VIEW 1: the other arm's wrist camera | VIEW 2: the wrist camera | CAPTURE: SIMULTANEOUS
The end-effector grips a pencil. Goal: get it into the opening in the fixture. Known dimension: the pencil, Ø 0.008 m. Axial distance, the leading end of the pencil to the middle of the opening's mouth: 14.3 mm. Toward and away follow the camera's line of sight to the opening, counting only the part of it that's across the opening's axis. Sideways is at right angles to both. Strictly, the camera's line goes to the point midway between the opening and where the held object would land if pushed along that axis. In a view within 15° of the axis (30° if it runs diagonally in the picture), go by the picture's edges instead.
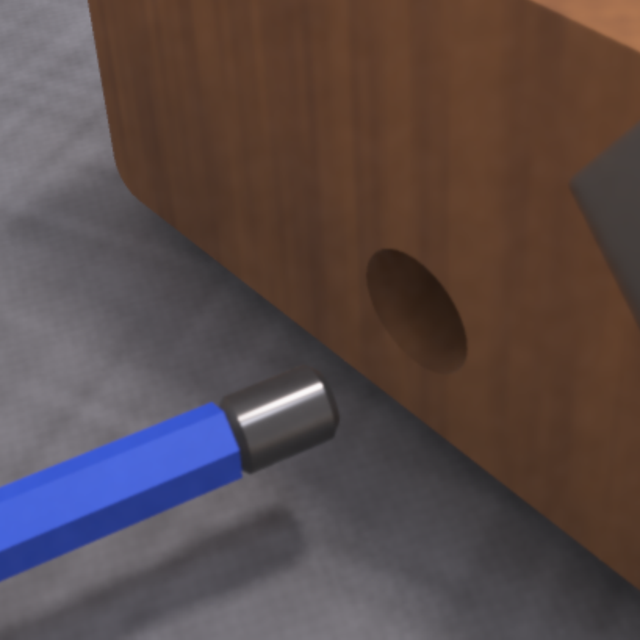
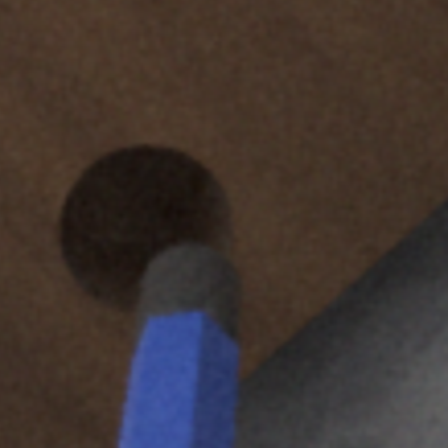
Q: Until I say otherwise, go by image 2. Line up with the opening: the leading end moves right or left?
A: Left
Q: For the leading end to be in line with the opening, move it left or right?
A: Left
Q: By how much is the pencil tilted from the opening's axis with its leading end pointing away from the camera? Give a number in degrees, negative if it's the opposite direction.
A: -5
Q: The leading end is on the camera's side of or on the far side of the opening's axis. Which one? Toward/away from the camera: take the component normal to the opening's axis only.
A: Far side
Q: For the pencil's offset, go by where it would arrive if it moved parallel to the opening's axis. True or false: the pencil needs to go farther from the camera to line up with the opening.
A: False
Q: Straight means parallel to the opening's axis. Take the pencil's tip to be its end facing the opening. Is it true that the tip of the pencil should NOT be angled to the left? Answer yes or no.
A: no
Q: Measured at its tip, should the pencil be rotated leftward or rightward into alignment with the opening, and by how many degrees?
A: Leftward, 15°
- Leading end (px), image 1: (326, 398)
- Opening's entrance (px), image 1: (415, 311)
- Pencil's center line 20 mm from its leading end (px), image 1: (140, 475)
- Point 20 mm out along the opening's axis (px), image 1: (273, 412)
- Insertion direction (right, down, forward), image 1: [0.72, -0.40, 0.56]
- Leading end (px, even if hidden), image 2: (193, 283)
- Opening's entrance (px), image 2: (147, 232)
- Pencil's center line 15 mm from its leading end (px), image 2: (182, 384)
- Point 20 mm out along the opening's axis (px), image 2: (180, 308)
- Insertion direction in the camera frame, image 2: [-0.24, -0.45, 0.86]
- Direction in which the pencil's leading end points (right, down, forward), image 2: [-0.03, -0.61, 0.79]
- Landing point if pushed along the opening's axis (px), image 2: (169, 231)
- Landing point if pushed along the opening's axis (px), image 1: (424, 327)
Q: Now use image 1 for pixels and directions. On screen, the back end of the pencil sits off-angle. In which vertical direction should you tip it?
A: Down
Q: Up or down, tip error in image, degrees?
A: Down 13°
